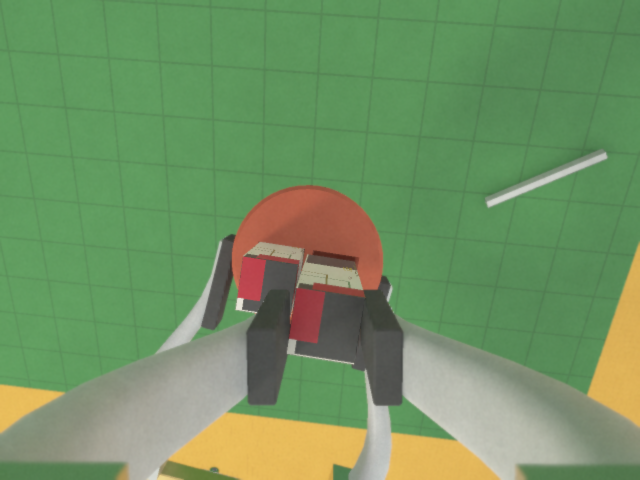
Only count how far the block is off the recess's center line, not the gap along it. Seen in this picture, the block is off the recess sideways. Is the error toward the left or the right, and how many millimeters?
Toward the left, 2 mm
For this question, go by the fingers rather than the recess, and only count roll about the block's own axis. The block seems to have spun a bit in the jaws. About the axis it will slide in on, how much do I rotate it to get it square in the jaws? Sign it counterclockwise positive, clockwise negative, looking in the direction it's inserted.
9°
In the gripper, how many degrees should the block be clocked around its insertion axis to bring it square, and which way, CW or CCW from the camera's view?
9° CCW
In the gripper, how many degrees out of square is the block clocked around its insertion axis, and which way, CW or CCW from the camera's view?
9° CW
